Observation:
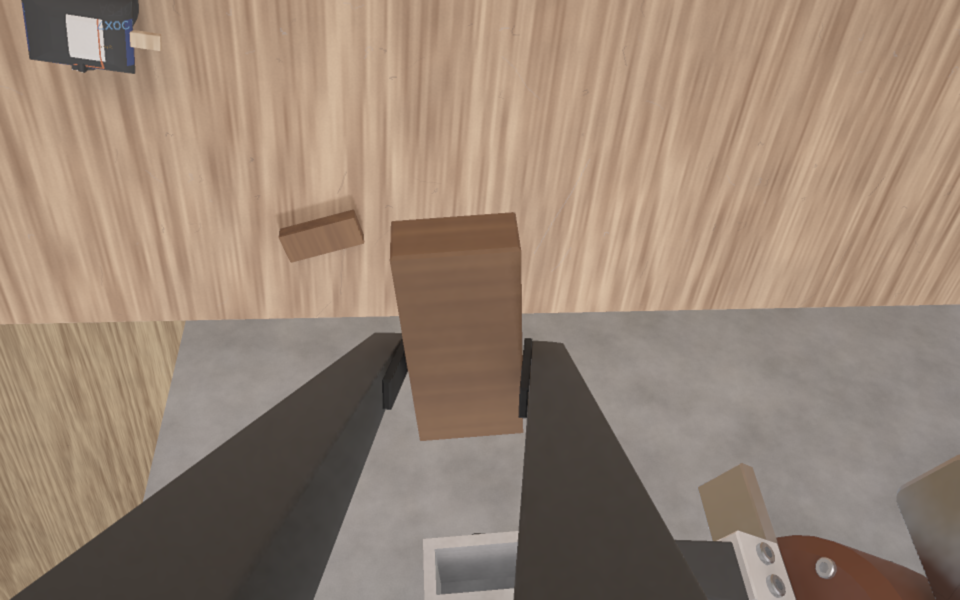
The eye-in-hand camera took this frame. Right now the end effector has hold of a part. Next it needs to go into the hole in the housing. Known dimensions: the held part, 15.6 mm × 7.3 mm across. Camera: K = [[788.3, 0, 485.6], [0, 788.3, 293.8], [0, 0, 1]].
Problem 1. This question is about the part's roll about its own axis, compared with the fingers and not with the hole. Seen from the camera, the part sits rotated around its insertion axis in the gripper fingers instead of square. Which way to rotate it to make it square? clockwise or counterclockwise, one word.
clockwise

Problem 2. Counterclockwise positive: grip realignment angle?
-8.8°

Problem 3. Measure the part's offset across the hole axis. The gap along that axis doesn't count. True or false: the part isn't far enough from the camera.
False

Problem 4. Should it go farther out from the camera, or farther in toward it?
Farther in toward the camera, 12 mm.

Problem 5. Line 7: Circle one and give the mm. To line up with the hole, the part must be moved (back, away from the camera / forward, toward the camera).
Forward, toward the camera, 12 mm

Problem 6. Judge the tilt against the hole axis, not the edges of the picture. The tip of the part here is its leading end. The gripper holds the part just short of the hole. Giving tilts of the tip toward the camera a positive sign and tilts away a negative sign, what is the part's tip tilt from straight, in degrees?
+4.6°
